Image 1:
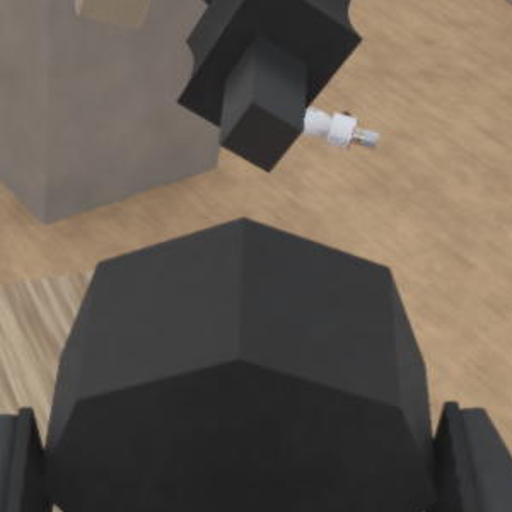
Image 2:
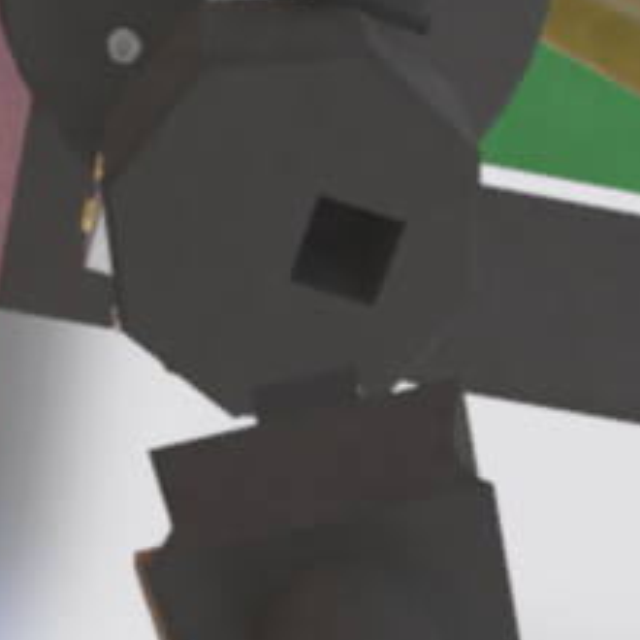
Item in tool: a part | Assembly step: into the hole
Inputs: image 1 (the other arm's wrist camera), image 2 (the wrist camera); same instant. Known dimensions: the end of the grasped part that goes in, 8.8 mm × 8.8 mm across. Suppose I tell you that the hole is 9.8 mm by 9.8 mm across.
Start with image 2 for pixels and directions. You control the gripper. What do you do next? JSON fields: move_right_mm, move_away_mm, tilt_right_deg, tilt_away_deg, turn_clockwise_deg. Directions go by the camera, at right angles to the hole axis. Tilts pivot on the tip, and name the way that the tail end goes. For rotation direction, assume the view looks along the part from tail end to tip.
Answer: {"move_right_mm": 5.4, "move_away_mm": 3.2, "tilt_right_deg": 0, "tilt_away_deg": 2, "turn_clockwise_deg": 32}
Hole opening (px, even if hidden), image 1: (254, 322)
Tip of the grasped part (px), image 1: (260, 139)
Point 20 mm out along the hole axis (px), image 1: (257, 203)
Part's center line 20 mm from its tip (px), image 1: (267, 57)
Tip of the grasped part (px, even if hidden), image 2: (314, 420)
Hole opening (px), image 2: (346, 252)
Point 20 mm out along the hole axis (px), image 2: (362, 335)
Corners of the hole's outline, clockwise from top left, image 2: (319, 193), (406, 222), (373, 307), (288, 280)
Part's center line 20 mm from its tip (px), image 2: (330, 537)
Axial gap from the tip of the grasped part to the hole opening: 41.2 mm
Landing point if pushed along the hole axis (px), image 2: (291, 231)
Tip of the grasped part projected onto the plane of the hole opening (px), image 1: (255, 359)
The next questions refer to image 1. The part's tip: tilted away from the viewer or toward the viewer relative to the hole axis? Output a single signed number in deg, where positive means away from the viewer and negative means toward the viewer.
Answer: -1
